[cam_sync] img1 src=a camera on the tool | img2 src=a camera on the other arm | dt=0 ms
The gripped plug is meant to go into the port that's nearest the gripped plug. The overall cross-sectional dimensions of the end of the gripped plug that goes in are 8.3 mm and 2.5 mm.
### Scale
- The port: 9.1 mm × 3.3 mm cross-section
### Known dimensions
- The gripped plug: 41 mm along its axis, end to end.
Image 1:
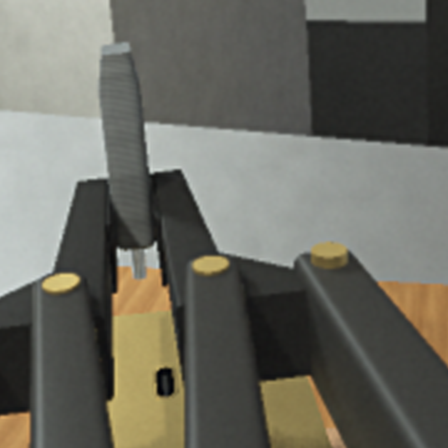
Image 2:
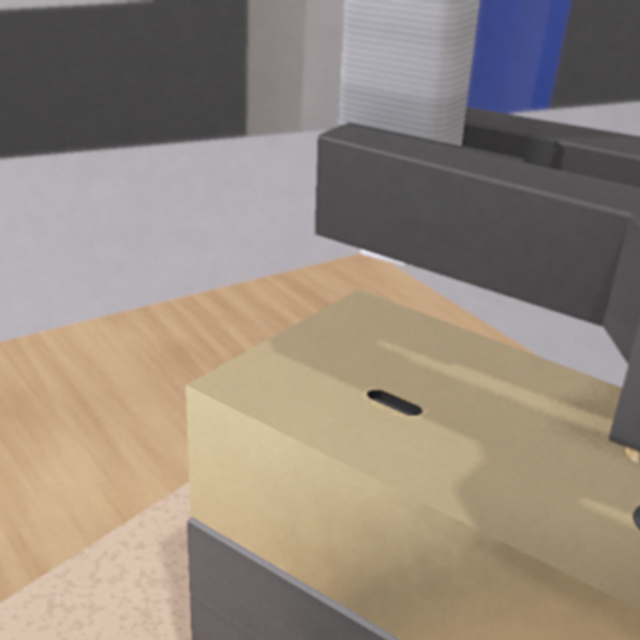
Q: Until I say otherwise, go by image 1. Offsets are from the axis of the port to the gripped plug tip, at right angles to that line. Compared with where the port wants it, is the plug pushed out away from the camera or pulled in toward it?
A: Pushed out
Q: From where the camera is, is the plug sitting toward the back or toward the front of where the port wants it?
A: back
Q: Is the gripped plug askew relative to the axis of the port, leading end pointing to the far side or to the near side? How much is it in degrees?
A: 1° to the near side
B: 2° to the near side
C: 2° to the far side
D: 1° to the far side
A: B
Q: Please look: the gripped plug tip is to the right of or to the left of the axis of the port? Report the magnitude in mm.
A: 2.5 mm left
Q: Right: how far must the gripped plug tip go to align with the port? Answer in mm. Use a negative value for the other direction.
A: 2.5
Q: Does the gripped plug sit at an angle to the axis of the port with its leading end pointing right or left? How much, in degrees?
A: 0°
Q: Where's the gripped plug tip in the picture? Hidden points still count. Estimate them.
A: (139, 270)
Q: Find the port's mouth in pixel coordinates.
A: (165, 382)
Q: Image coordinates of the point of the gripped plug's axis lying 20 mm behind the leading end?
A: (128, 165)
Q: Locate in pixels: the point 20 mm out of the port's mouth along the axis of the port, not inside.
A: (155, 284)
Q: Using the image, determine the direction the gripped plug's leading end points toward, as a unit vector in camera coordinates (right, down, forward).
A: [0.09, 0.97, 0.21]
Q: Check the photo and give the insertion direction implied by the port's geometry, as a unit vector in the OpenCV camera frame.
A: [0.09, 0.97, 0.24]
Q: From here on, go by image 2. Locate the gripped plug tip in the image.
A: (388, 258)
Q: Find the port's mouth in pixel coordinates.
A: (394, 402)
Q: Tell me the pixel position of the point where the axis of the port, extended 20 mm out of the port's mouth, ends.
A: (411, 270)
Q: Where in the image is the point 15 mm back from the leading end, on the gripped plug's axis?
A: (399, 135)
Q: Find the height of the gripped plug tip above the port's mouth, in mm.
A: 21.9
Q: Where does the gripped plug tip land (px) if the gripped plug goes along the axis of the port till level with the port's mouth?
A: (372, 404)
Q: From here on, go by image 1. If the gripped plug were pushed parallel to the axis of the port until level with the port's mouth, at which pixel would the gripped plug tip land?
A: (150, 377)
